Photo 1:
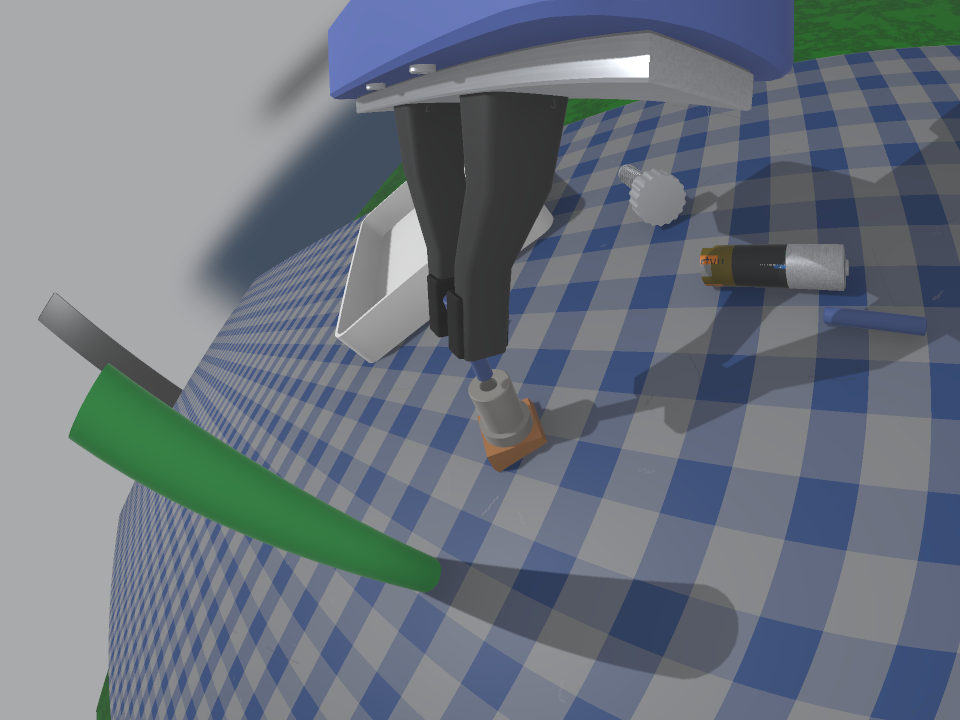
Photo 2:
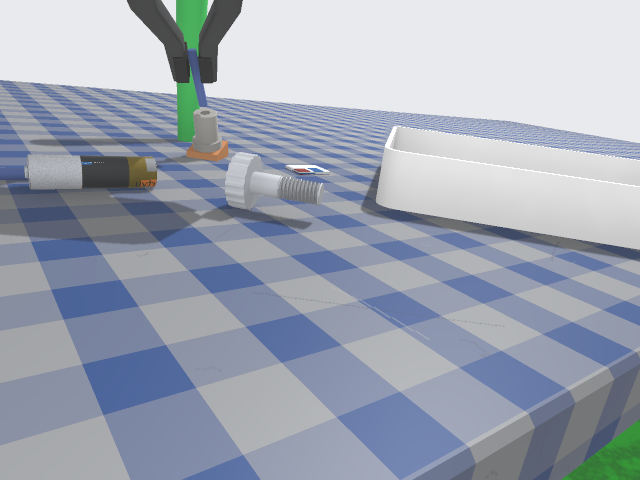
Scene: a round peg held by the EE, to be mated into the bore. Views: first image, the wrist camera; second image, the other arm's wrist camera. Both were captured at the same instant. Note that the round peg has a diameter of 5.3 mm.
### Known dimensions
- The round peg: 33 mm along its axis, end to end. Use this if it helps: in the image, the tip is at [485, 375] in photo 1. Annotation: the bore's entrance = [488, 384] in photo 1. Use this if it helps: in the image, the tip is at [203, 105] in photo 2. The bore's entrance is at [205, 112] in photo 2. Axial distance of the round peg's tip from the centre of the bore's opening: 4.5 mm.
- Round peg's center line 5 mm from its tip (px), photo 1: [480, 365]
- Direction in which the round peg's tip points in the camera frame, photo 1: [0.27, 0.64, 0.72]
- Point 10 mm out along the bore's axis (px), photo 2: [203, 96]
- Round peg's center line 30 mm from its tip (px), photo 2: [192, 55]
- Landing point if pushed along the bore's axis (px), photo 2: [204, 112]
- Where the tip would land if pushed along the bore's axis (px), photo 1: [489, 385]
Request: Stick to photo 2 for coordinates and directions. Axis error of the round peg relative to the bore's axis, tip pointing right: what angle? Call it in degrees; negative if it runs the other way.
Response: +7
